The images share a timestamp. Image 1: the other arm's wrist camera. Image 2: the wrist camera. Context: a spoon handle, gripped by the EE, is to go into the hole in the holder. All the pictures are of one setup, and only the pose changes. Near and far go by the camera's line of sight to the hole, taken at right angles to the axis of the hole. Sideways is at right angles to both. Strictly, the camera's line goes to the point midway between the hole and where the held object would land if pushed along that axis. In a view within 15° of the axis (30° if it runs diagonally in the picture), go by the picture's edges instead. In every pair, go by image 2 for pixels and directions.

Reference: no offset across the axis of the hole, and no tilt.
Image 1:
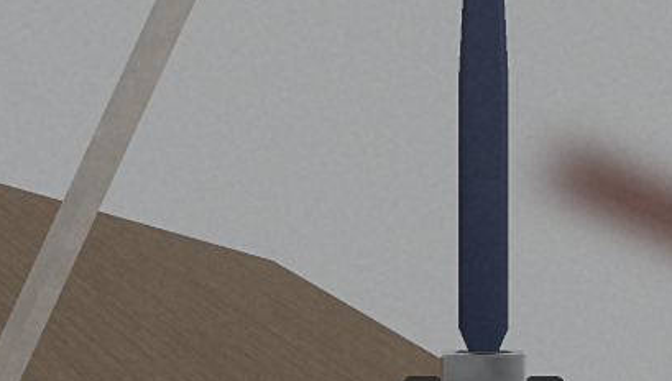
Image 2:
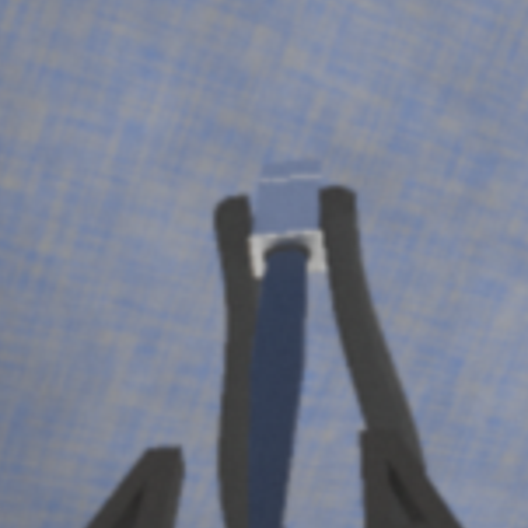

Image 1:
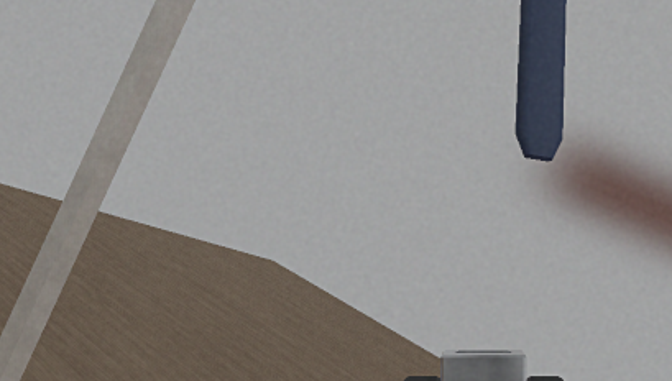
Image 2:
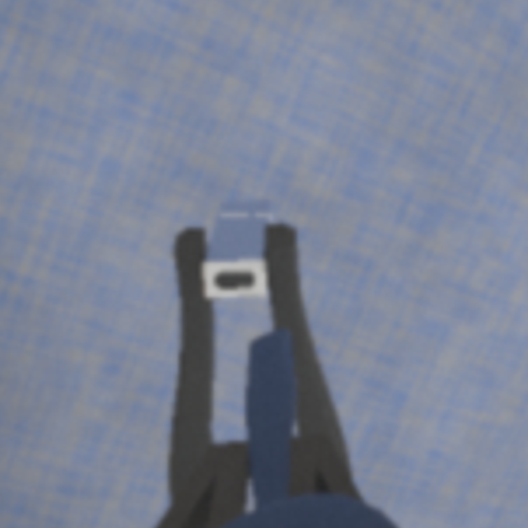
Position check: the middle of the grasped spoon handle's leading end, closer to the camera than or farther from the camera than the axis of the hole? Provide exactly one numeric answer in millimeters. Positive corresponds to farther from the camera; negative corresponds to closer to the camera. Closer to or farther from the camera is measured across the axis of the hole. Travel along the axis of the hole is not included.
-1.7
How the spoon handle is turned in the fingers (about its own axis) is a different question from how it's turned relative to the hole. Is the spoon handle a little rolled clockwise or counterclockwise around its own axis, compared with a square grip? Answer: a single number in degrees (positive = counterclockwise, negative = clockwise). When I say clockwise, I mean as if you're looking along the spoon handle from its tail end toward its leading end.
15
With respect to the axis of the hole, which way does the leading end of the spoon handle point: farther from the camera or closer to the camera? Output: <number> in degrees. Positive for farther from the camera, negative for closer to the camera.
11
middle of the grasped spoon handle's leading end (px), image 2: [269, 337]
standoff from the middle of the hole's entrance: 33.6 mm

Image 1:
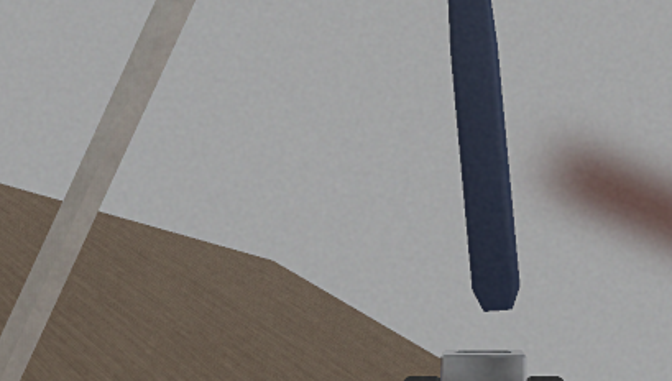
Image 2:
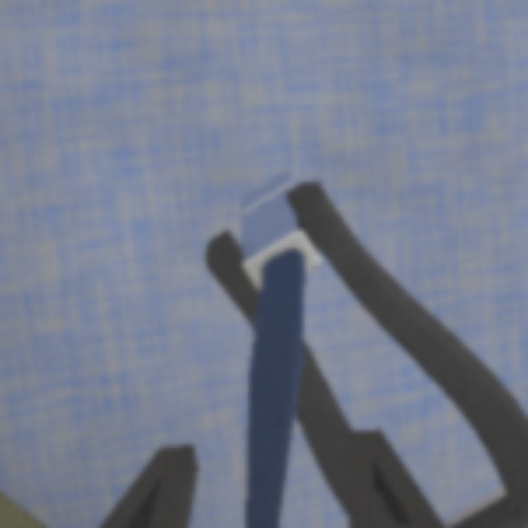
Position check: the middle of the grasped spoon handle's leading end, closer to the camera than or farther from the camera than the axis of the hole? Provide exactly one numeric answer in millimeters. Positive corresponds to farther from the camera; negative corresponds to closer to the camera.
-4.3
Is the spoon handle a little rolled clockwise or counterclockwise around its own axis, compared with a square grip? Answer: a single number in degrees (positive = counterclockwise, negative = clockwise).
13
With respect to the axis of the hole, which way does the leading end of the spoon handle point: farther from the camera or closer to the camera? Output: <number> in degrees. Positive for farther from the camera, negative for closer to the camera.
-2
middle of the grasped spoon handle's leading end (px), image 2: [285, 255]
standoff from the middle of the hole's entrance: 7.0 mm

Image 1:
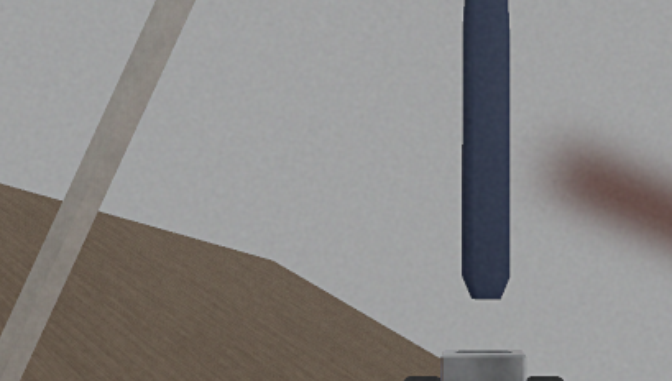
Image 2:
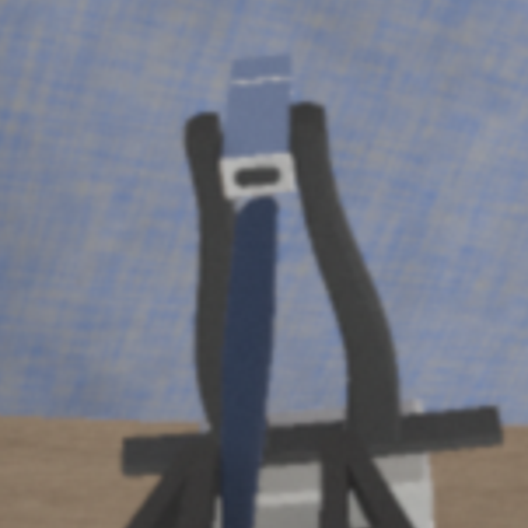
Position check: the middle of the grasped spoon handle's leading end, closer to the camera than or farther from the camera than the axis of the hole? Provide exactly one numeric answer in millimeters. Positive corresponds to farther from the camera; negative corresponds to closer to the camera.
0.1
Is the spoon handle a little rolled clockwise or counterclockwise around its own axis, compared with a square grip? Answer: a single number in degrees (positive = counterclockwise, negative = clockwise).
19
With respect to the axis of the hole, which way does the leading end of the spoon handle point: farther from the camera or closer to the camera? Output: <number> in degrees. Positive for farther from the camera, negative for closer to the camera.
3
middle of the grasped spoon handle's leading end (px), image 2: [258, 200]
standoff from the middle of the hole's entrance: 9.1 mm

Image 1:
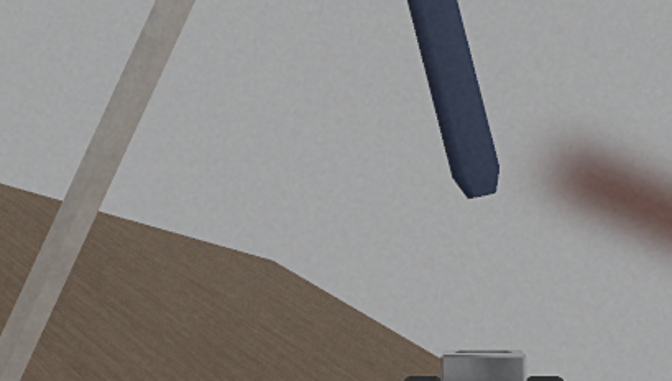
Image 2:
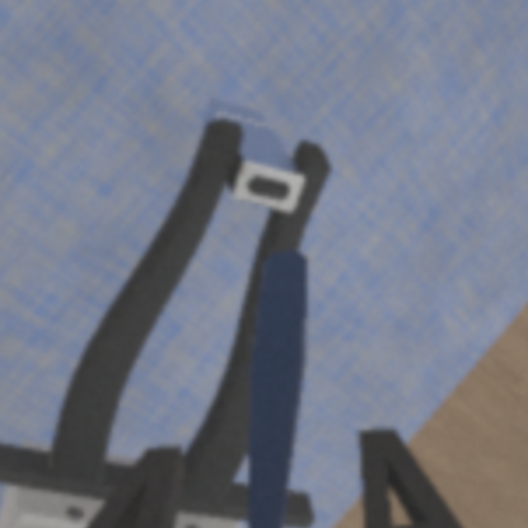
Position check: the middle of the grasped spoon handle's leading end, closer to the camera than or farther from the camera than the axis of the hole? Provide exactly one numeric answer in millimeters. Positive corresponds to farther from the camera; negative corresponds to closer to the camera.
3.0
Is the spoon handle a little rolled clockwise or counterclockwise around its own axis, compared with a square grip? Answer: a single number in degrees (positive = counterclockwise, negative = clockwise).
0
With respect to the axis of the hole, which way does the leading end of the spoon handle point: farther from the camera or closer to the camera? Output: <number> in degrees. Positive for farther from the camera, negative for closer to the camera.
9
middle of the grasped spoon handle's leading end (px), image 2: [286, 255]
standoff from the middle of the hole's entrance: 26.5 mm
